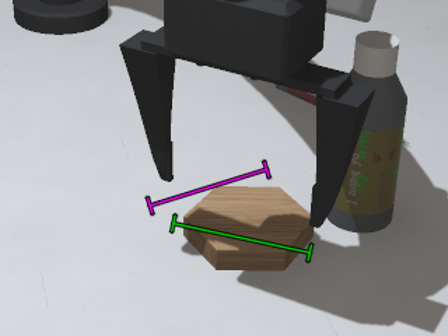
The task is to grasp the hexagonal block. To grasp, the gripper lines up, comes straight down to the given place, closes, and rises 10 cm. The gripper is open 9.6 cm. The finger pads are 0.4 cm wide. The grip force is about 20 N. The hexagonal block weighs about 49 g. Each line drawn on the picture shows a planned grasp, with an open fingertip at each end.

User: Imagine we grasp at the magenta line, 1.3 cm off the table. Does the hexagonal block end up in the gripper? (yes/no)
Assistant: no
